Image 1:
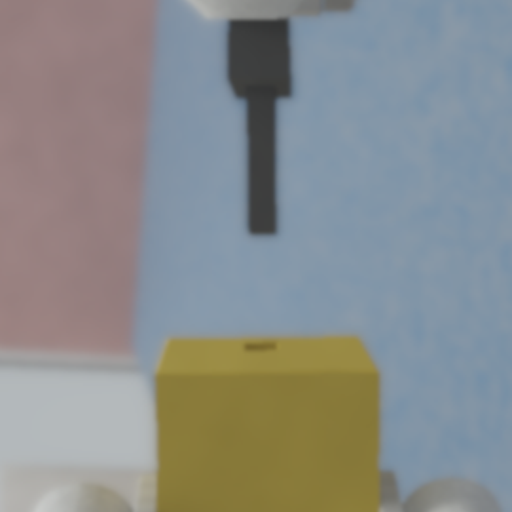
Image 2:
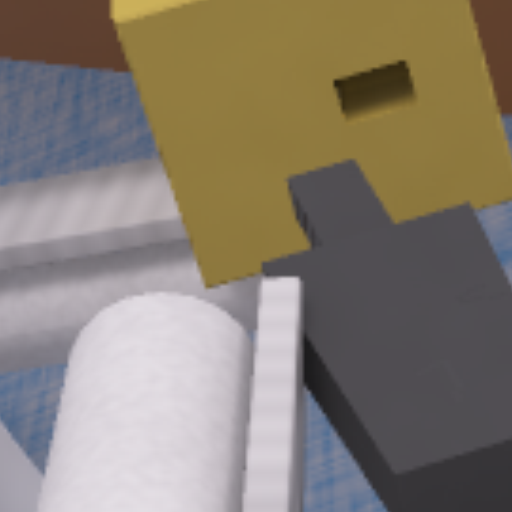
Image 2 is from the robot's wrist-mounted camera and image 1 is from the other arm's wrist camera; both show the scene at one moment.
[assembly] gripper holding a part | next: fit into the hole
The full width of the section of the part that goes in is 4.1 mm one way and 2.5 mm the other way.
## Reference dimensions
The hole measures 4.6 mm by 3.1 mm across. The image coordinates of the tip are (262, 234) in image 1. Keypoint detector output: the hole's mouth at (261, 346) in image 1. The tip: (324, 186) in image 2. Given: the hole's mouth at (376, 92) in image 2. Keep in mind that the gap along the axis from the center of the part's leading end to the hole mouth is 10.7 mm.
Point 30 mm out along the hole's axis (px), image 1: (257, 14)
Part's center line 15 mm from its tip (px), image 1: (260, 64)
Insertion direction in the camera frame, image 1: [0.01, 0.98, 0.20]
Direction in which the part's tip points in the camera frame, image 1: [0.01, 1.00, 0.06]
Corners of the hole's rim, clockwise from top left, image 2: (332, 80), (405, 59), (418, 104), (346, 125)
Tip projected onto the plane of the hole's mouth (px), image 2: (310, 114)
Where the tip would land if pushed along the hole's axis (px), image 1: (264, 353)
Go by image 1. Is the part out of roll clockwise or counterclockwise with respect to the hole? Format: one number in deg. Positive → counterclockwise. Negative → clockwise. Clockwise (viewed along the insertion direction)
-4
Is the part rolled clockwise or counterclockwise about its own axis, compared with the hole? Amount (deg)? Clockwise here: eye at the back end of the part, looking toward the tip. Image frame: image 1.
Clockwise, 4 degrees
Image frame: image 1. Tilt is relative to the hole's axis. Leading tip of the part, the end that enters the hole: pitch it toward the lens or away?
Away
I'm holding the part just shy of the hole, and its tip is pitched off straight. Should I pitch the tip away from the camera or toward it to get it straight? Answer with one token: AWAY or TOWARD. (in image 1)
AWAY
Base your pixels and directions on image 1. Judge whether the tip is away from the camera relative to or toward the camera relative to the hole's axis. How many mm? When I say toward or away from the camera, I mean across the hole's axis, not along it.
Toward, 4.2 mm
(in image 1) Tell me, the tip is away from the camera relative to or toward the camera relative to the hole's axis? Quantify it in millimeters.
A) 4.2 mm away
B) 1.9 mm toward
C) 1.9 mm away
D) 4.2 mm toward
D
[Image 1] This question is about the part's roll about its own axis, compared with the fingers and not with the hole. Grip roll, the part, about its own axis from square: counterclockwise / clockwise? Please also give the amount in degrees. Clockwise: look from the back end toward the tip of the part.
Counterclockwise, 11 degrees
